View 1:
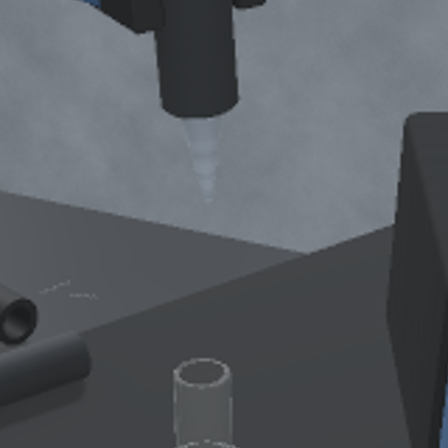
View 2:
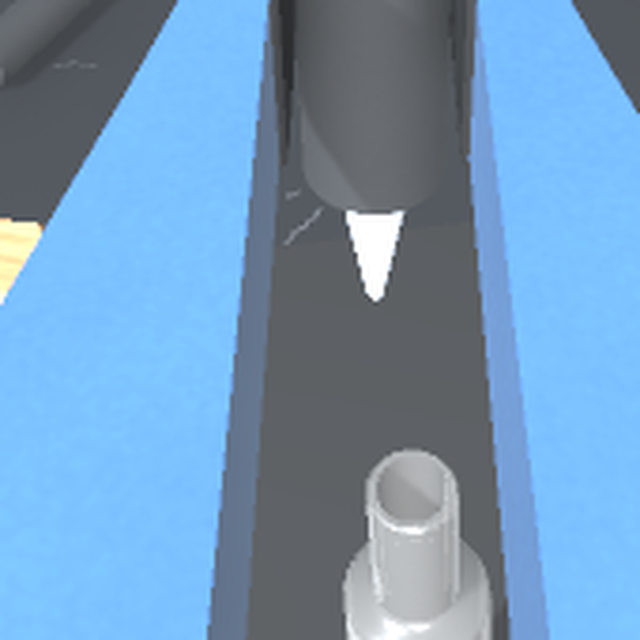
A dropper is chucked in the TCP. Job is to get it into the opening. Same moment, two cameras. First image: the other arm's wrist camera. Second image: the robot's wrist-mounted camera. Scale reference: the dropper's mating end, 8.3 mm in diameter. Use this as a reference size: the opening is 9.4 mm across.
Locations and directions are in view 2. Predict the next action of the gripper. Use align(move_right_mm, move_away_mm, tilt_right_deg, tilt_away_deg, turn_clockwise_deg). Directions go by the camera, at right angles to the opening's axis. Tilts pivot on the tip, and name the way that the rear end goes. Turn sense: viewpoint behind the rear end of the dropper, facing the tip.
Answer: align(3.1, 0.5, -2, 2, 0)
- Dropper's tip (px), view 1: (208, 200)
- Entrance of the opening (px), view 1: (201, 372)
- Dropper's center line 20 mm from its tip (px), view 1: (200, 105)
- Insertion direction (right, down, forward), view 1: [0.05, 0.90, 0.44]
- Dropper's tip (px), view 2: (375, 293)
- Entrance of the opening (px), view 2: (412, 488)
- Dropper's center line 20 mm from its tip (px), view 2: (374, 167)
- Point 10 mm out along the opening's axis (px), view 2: (409, 440)
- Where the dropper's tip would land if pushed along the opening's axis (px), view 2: (388, 493)
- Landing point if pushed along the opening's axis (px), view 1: (214, 367)
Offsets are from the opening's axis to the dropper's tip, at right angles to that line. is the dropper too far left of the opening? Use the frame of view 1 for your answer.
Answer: no
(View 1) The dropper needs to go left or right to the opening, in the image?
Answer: Left
